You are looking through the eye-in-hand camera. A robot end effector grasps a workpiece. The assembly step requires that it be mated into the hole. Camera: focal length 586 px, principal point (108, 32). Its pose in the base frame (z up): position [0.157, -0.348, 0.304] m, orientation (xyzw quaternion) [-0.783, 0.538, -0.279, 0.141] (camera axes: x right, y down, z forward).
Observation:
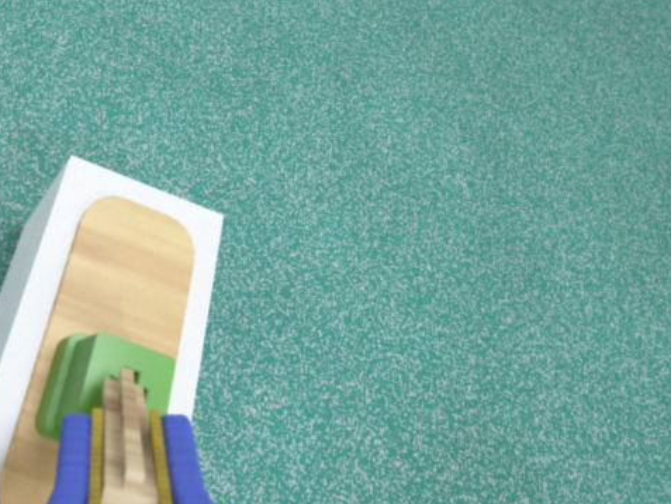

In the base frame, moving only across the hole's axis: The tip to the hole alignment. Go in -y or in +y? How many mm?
4 mm -y
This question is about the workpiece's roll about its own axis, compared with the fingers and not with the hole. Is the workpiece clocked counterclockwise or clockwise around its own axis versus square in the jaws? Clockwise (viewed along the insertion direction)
clockwise
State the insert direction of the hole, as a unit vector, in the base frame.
[0.00, 0.00, -1.00]
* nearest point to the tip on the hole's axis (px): (139, 391)
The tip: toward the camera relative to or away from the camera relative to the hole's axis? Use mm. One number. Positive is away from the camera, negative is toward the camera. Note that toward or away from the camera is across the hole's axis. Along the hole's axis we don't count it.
-4
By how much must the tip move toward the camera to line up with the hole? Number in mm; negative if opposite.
-4
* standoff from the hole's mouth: 9 mm
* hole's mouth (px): (127, 392)
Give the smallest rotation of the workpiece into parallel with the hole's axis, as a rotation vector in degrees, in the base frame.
[9, 26, 0]
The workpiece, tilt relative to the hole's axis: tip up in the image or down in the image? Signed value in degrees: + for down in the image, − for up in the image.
-21
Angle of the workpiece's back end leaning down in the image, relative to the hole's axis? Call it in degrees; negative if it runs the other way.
21
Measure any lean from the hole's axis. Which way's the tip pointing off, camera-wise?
Away from the camera.
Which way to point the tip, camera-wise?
Toward the camera.
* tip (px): (122, 388)
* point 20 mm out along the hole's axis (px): (157, 389)
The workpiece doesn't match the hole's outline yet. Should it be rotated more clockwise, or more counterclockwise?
It should be rotated more clockwise.
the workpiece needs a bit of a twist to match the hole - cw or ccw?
cw
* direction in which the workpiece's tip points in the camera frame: [0.00, 0.18, 0.98]
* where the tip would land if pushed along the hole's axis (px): (111, 389)
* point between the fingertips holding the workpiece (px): (125, 433)
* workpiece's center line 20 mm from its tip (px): (125, 432)
